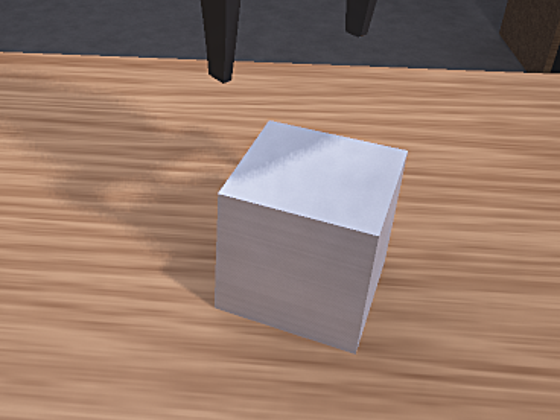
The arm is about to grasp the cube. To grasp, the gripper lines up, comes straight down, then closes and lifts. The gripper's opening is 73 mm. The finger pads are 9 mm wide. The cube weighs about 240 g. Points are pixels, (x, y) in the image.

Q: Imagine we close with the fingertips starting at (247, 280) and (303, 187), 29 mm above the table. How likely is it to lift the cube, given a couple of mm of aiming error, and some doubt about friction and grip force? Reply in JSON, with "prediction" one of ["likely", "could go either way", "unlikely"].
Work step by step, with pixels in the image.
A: Way in: clear.
The fingers overlap it by 35 mm from their tips.
Width at the pads: 64 mm
Once gripped, the pads press on it head-on.
Weight: about 240 g
Center of mass: (309, 230), 14 mm horizontally from the middle of where it's gripped
The pads can hold that.
Answer: {"prediction": "likely"}
